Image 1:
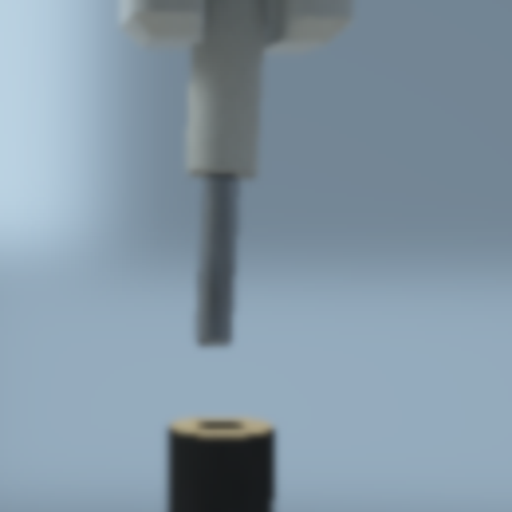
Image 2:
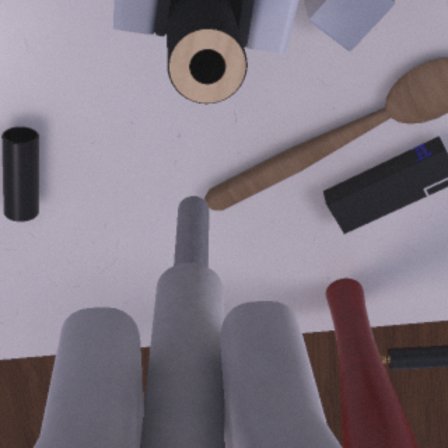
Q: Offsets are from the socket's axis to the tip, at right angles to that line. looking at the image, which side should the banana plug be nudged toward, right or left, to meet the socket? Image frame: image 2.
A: right
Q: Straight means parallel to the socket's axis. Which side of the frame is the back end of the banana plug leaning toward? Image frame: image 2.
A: Left
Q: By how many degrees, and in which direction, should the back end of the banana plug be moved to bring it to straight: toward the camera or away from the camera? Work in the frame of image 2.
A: 5°, toward the camera
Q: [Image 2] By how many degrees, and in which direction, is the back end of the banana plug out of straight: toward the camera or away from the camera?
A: 5°, away from the camera
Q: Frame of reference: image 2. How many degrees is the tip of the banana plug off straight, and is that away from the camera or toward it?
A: 5°, toward the camera
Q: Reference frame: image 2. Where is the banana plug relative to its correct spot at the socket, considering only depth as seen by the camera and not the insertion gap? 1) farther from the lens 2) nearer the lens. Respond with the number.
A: 1
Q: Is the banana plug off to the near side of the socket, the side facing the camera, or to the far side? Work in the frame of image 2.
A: far
